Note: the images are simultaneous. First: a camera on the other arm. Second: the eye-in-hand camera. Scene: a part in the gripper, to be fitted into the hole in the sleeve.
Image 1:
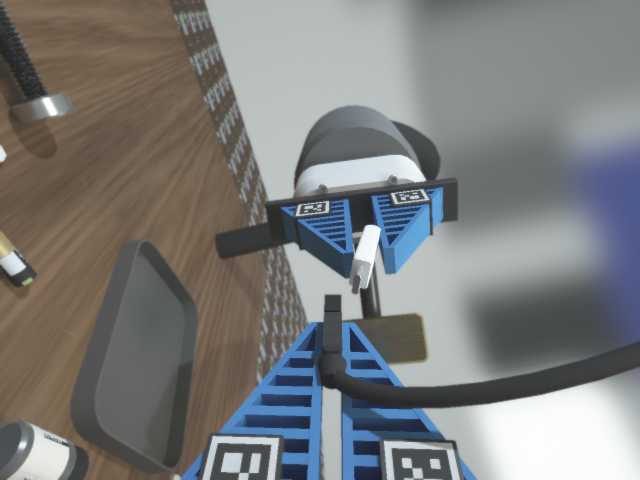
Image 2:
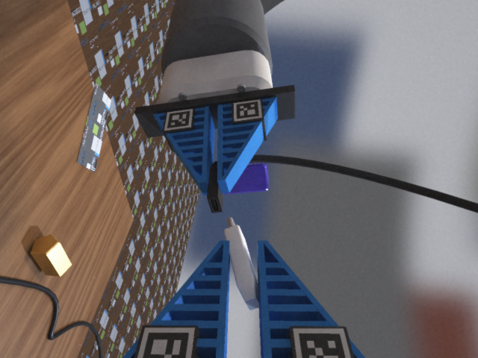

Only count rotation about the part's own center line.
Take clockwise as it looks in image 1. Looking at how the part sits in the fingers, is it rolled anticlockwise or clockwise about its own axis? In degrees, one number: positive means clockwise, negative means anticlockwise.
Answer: 15
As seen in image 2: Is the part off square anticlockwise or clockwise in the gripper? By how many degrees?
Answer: 15° anticlockwise
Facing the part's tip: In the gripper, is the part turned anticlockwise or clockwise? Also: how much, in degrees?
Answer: 15° clockwise
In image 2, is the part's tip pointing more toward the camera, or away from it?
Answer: away
